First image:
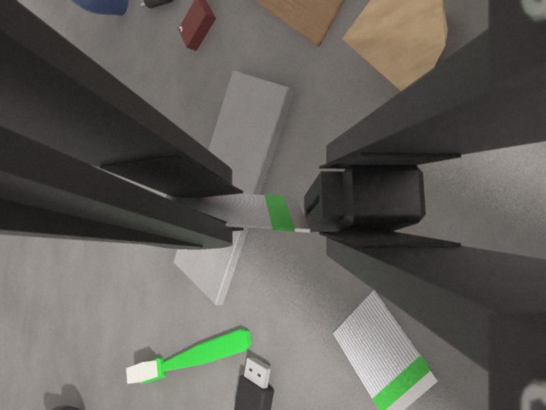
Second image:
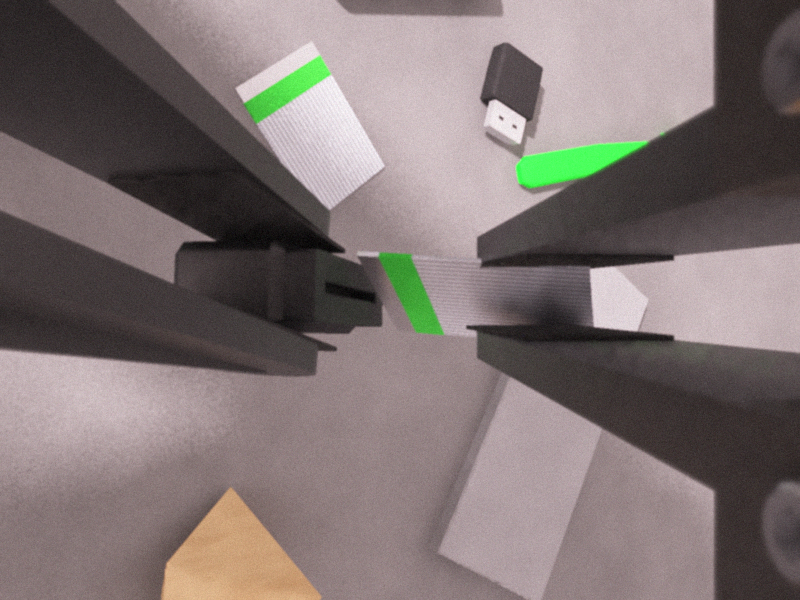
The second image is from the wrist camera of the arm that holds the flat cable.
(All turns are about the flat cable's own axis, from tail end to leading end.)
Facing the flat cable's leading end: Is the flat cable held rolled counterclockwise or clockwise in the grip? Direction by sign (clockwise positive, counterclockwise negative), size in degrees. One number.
-31
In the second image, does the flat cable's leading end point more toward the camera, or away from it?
Away
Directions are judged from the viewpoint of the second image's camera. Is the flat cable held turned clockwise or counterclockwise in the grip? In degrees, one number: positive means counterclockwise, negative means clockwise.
-31
